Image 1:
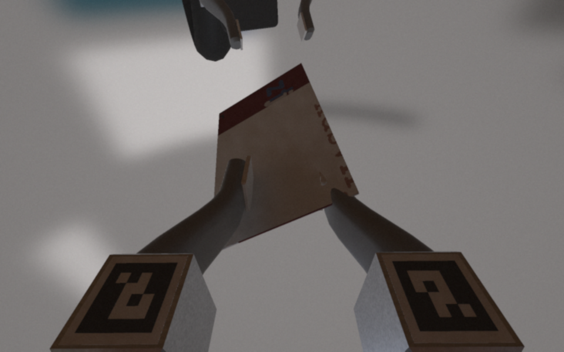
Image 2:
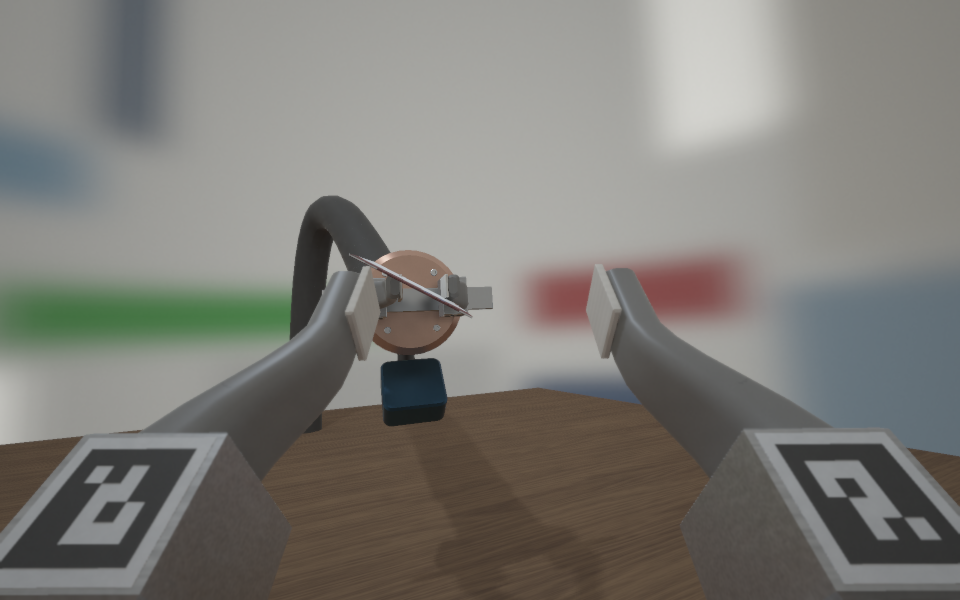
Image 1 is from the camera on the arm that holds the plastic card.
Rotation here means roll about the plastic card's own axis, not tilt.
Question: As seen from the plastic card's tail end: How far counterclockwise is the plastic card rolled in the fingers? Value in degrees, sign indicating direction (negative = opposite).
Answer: 28.5
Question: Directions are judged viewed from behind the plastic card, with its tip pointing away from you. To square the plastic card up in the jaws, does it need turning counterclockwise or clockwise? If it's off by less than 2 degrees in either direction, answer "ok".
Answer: Clockwise
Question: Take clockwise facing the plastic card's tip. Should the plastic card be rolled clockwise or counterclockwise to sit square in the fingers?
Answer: Counterclockwise
